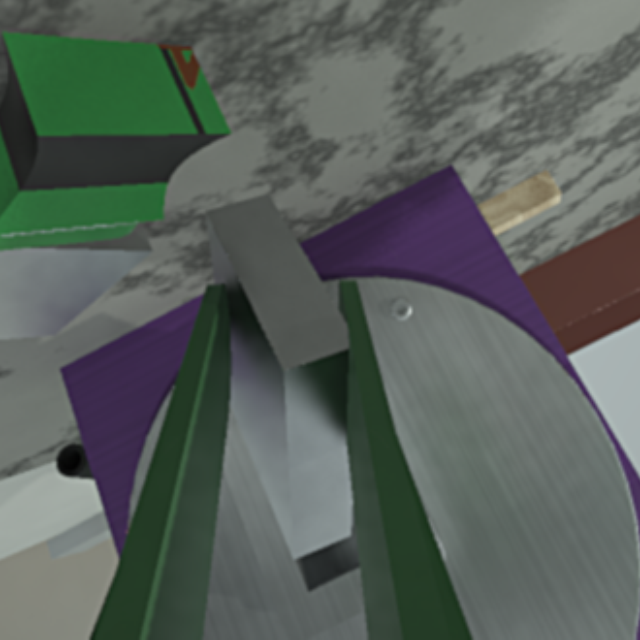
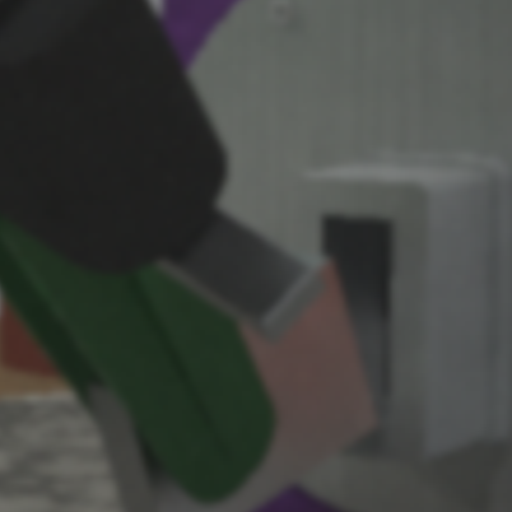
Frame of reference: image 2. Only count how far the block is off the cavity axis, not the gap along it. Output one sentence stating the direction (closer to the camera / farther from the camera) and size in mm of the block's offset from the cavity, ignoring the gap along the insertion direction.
The block is 1.0 mm farther from the camera.

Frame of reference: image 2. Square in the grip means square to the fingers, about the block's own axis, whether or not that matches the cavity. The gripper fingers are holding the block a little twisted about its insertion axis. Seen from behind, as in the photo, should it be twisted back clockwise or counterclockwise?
Clockwise

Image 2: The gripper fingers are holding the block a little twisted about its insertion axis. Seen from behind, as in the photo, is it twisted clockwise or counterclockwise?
Counterclockwise

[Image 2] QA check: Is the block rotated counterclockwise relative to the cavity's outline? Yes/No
Yes

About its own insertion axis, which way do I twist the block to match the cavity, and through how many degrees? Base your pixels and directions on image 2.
Clockwise, through 2 degrees.

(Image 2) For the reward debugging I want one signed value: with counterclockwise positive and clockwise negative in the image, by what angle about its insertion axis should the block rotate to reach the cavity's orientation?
-2°

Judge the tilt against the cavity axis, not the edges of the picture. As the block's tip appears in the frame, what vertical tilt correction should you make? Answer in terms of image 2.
Tip tilted down

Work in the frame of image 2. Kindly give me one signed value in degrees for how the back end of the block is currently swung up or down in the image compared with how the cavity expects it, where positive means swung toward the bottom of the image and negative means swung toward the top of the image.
+15°

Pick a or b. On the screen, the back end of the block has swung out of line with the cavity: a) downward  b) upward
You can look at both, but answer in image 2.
a

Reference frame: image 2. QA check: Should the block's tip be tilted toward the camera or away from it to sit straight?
The tip should be tilted 29° away from the camera.

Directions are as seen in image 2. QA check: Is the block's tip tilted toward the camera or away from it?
The tip is tilted 29° toward the camera.

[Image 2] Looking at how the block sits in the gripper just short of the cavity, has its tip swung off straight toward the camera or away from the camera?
Its tip has swung 29° toward the camera.

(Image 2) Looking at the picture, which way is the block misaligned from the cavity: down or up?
Down

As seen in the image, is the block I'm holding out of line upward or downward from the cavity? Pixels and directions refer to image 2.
downward

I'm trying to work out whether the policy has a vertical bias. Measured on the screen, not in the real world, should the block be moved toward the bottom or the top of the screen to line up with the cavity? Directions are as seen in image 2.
Top
